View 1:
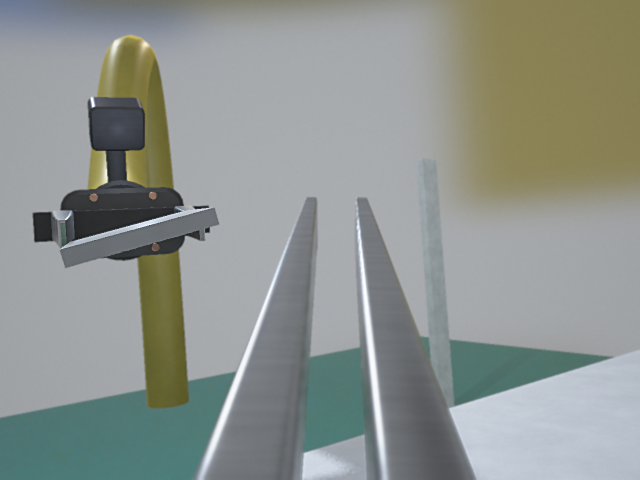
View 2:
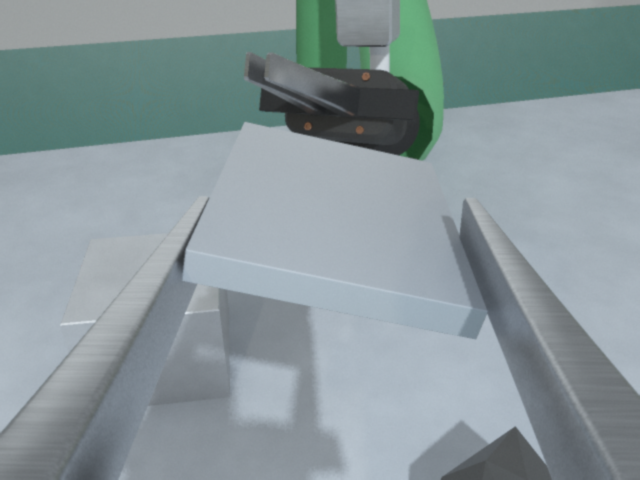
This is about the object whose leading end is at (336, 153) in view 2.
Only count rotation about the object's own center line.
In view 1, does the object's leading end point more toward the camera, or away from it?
toward
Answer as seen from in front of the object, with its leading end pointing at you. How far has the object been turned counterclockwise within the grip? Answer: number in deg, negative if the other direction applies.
13
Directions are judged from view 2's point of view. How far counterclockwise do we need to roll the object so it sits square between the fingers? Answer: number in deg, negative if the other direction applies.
13
